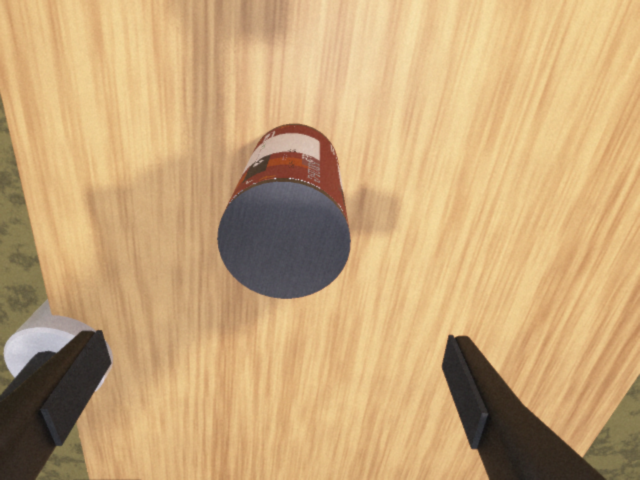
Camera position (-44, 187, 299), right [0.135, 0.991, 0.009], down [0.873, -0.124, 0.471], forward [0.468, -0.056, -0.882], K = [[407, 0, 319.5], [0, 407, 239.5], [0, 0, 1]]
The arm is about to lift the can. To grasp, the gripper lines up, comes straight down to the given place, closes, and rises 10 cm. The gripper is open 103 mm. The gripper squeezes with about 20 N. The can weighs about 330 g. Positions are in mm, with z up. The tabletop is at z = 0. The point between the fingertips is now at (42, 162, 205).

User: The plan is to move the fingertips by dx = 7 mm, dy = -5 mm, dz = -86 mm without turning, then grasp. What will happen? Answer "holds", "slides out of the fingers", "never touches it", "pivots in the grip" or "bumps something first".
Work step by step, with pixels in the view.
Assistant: Open fingertips: (182, 237) and (387, 241)
Their height above the table: 118 mm
Way in: clear.
The fingers overlap it by 4 mm from their tips.
Width at the pads: 65 mm
Once gripped, the pads press on it head-on.
Weight: about 330 g
Center of mass: (290, 198), 1 mm horizontally from the middle of where it's gripped
The pads can hold that.
Answer: holds

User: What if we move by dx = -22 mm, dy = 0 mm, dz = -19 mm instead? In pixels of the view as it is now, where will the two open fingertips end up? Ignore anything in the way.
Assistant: (108, 254) and (428, 259)

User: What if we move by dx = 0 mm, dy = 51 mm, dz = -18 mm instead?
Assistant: (278, 291) and (580, 296)

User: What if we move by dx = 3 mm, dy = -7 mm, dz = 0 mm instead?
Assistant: (89, 355) and (422, 359)

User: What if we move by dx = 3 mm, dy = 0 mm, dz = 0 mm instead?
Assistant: (111, 353) and (444, 357)
